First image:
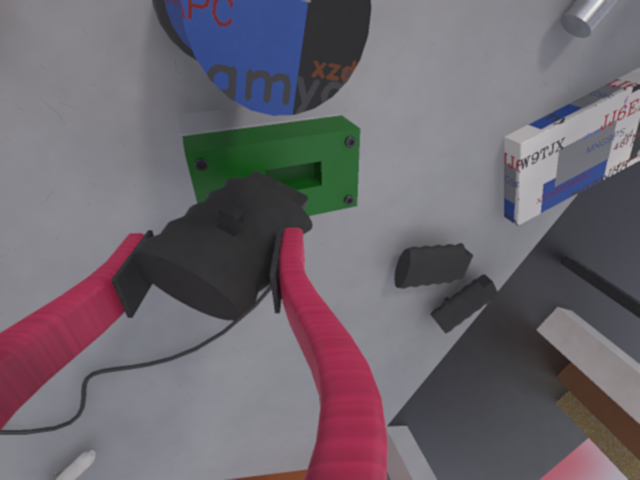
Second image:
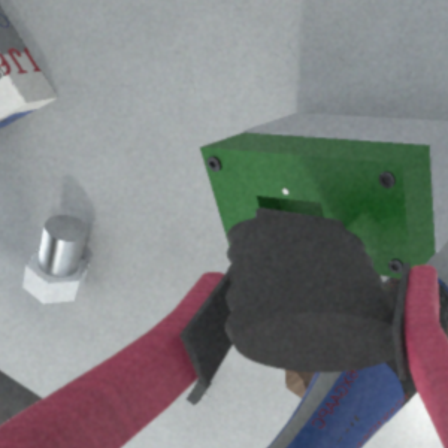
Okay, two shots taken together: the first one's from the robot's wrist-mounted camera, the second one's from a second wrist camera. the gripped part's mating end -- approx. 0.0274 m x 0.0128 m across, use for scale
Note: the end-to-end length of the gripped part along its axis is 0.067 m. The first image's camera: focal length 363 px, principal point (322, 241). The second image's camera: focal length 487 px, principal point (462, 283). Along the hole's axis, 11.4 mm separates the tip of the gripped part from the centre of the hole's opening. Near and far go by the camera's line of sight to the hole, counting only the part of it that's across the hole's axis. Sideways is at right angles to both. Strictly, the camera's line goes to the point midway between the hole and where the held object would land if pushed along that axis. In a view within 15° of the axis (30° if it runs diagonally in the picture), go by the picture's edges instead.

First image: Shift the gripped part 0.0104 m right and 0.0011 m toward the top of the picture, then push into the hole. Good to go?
Not yet. Tilt the gripped part's tail end 40.7° right, pivoting on its leading end. Twist it 19.7° counterclockwise, as seen from its tail end. Then make that move, and push it straight in.
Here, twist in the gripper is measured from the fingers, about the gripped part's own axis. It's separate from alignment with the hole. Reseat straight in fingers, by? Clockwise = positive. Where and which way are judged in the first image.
-20.2°
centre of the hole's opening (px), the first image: (294, 178)
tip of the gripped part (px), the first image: (280, 193)
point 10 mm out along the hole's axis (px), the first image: (300, 187)
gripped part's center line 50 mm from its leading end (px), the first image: (216, 255)
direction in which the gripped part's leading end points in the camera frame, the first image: [0.35, -0.53, 0.77]
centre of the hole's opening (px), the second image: (291, 215)
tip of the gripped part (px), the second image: (296, 229)
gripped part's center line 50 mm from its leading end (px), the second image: (316, 305)
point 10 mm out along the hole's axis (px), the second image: (274, 226)
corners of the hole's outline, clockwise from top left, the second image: (255, 195), (321, 202), (327, 236), (264, 228)
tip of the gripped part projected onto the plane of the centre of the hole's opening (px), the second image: (315, 216)
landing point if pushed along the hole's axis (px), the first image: (274, 183)
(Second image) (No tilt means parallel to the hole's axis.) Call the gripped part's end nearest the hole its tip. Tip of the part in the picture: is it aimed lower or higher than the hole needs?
higher
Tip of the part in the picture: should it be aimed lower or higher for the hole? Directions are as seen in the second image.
lower
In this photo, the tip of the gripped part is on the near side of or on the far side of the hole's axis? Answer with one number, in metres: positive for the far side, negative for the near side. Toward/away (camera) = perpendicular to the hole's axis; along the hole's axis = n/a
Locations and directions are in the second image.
-0.0093
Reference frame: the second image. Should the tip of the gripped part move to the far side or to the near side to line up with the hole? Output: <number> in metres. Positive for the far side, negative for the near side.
0.0093
